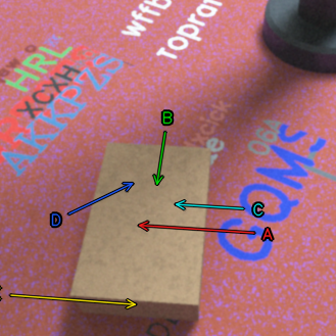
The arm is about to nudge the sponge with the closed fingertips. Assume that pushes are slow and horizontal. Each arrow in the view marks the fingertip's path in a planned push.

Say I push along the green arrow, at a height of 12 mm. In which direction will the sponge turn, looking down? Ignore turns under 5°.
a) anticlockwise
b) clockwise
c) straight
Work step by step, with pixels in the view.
The push goes from (165, 132) to (157, 184).
In the view, it goes mostly down.
The center of mass is at (150, 226).
The push's line passes through the center of mass.
Pushing down, through the center of mass, slides it with almost no turn.
Answer: c
